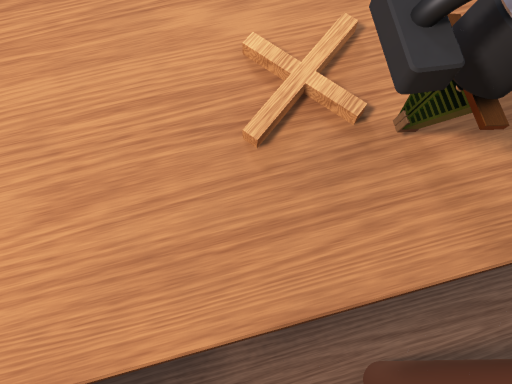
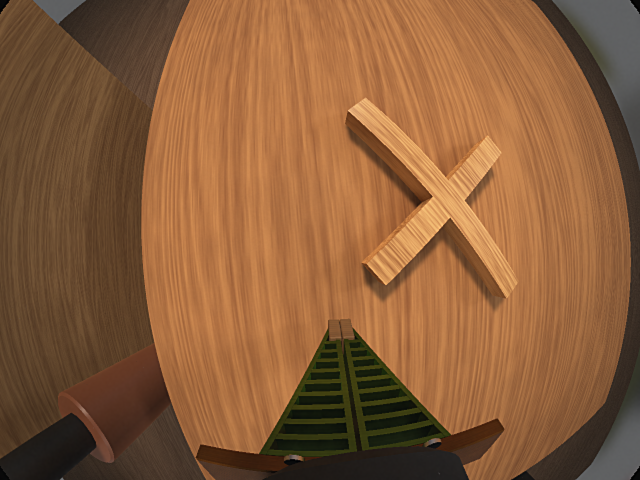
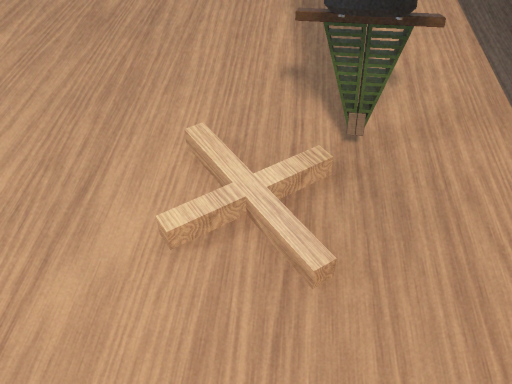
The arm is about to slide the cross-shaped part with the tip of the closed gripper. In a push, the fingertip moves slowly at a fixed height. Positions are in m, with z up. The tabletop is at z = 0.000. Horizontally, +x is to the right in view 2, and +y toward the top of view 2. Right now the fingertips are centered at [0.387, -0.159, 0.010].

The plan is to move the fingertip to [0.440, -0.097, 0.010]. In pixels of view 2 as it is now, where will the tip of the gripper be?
[433, 217]

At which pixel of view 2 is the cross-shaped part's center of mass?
[442, 201]

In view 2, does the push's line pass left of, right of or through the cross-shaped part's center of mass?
Through it

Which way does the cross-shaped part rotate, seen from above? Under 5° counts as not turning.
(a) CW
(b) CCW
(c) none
c

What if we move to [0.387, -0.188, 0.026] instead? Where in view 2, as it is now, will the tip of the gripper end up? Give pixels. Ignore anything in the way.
[340, 394]

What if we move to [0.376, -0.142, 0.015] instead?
[317, 303]
